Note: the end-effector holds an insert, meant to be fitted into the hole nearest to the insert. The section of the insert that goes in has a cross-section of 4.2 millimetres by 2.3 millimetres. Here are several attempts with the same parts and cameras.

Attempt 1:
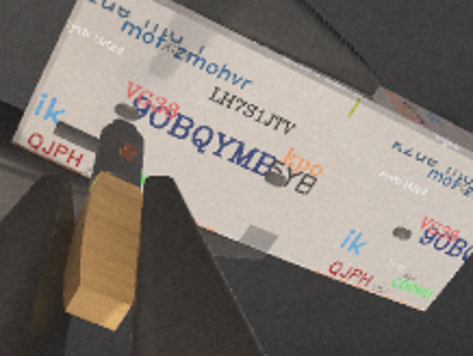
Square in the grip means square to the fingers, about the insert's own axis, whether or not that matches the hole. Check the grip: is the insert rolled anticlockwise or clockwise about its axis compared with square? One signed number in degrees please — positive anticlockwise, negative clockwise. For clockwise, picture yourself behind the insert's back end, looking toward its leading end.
-27.3
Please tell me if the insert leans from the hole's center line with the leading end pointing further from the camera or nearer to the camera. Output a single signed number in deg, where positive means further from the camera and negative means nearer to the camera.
-0.2
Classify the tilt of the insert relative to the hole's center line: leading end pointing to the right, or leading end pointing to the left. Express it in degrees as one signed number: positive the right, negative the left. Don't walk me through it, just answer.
0.1
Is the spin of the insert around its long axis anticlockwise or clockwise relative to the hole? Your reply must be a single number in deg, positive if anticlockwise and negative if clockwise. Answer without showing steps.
0.0
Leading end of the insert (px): [124, 126]
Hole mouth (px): [126, 112]
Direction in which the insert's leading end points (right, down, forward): [-0.02, -0.32, 0.95]

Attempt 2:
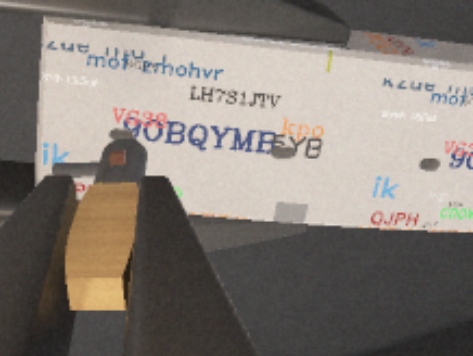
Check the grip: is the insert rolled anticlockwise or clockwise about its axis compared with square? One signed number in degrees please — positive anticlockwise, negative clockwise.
2.9
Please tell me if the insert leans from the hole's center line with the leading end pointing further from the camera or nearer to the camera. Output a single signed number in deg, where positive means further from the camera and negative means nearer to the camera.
4.5
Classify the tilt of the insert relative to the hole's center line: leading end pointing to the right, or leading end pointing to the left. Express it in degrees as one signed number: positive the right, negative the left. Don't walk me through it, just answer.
0.9
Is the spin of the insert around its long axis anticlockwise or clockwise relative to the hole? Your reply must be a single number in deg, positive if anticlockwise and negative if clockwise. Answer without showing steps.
9.7
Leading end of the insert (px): [127, 144]
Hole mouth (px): [121, 135]
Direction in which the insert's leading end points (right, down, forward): [-0.01, -0.21, 0.98]

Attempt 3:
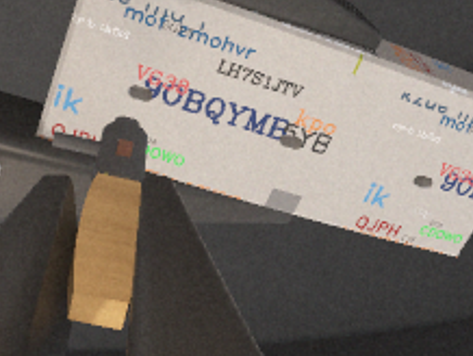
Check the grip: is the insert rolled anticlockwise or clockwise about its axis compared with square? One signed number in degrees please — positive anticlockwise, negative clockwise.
-13.9
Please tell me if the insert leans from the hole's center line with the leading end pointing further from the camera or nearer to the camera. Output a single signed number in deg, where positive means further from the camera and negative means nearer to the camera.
-0.2
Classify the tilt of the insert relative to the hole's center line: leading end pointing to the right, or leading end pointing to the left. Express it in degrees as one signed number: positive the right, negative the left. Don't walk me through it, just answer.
0.0
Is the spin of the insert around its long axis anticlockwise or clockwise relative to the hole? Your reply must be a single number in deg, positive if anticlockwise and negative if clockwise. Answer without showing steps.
5.8
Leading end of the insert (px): [127, 123]
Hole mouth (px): [140, 93]
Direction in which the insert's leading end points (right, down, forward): [-0.01, -0.34, 0.94]

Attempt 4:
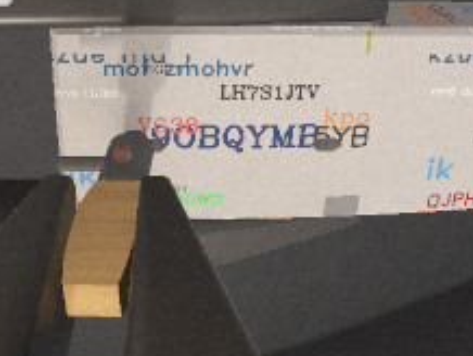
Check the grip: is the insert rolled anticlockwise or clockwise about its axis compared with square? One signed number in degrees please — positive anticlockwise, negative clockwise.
2.4
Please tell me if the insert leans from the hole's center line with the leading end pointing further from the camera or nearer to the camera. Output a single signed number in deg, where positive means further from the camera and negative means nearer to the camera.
4.6
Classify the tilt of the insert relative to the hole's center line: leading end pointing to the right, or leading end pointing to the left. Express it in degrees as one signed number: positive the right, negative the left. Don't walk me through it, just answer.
2.8
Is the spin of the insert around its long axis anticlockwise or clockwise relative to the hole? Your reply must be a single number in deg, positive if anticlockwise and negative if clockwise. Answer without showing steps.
2.5
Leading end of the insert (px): [134, 136]
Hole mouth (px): [151, 146]
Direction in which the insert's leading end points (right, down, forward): [0.03, -0.26, 0.97]

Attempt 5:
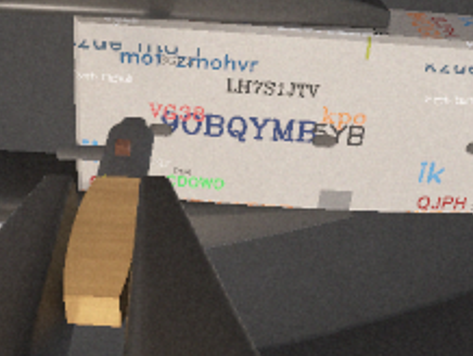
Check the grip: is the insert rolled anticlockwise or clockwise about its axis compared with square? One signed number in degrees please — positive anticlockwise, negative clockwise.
0.0
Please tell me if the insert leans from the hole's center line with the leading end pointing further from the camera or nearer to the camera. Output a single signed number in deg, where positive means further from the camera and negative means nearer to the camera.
1.6
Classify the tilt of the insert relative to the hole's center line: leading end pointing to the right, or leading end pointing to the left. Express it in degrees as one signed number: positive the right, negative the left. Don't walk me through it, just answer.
-2.0
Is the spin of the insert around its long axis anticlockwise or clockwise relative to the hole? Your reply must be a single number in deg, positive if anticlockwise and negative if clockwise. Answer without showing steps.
2.4
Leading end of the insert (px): [134, 123]
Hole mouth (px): [160, 130]
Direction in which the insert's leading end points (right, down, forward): [0.03, -0.34, 0.94]

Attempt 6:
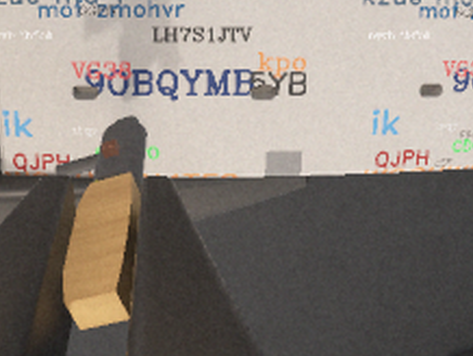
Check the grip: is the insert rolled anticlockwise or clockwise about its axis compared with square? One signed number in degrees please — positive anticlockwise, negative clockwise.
19.0
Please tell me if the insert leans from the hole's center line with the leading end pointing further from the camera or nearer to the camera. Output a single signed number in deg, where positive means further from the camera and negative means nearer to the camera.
-7.7
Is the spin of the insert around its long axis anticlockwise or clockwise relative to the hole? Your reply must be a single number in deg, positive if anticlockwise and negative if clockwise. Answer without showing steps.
19.0
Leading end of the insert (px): [126, 123]
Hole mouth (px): [85, 92]
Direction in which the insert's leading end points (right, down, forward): [-0.01, -0.34, 0.94]
